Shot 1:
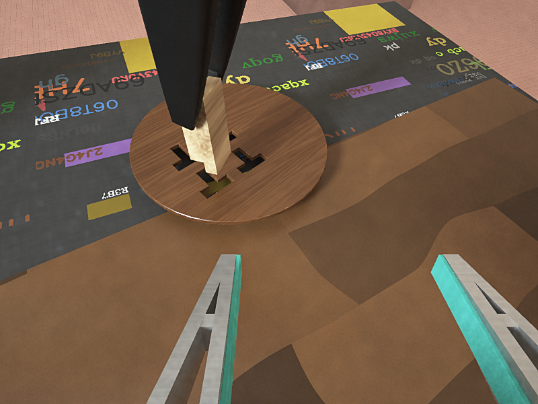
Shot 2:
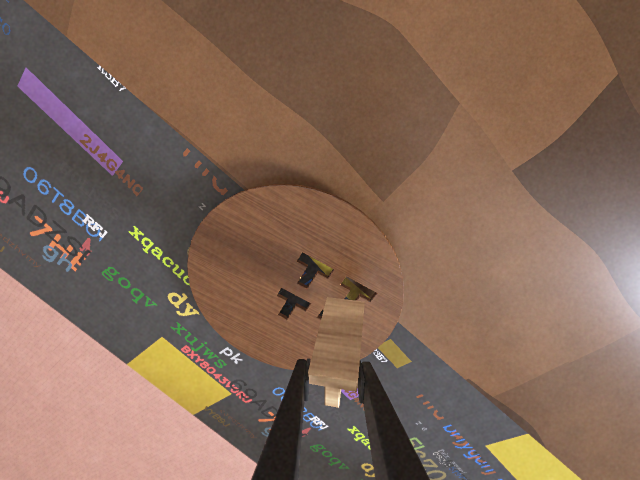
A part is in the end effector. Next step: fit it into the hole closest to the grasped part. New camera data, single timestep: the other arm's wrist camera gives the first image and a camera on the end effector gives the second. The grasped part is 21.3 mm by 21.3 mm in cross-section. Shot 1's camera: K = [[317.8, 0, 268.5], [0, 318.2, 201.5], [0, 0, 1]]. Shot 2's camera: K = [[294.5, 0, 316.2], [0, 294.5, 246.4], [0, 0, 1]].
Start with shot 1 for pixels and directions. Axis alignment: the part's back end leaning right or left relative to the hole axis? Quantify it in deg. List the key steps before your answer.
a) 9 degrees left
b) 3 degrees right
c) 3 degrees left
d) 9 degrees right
Tip at (208, 160)
30 mm back along its center line: (200, 119)
If it were straight, that would be at (203, 121)
The difference has a component of 2.8 px left
At about 1.85 px/mm, that's 2.8 / 1.85 = 1.5 mm
Its back end leans asin(1.5 / 30) = 3° that way, so its tip points right
Answer: c

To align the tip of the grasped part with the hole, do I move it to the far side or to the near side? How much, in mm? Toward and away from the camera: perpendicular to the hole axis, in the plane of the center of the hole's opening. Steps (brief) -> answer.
Shot 1: tip at (208, 160), hole at (210, 179)
Shot 2: tip at (344, 312), hole at (352, 297)
Let g be the gap along the axis, d the offset away from shot 1's camera, and s the offset to the right in shot 1
s ≈ 0.6 mm
In shot 1 it looks 12.0 mm out along the axis: 0.65 g + 0.76 d = 12.0
In shot 2 it looks -3.6 mm across the axis (right is positive): -0.86 d - 0.51 s = -3.6
Solving: g = 14.0 mm, d = 3.8 mm
Answer: Near side, 3.8 mm

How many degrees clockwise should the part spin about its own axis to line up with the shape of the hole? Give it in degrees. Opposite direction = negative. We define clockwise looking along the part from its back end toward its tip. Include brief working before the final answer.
Across its tip, its midline runs from (193, 156) to (223, 163)
Matched to the hole, that would run from (199, 152) to (218, 168)
So it's rolled about 28° counterclockwise
Answer: 28

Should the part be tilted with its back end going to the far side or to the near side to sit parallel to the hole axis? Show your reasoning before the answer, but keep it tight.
Tip at (208, 160)
30 mm back along its center line: (200, 119)
If it were straight, that would be at (203, 121)
The difference has a component of 2.9 px to the far side
At about 1.2 px/mm, that's 2.9 / 1.2 = 2.4 mm
Its back end leans asin(2.4 / 30) = 5° that way, so its tip points to the near side
Answer: Near side
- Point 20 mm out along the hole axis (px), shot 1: (207, 157)
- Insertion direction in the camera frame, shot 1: [-0.06, 0.59, 0.81]
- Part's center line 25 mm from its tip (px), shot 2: (339, 346)
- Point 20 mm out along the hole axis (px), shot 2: (350, 318)
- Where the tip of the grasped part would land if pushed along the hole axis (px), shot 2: (346, 298)
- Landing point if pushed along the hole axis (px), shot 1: (210, 175)

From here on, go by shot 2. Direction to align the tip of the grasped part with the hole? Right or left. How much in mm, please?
Right, 3.6 mm

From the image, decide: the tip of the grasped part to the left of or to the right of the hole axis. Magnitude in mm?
Left, 3.6 mm
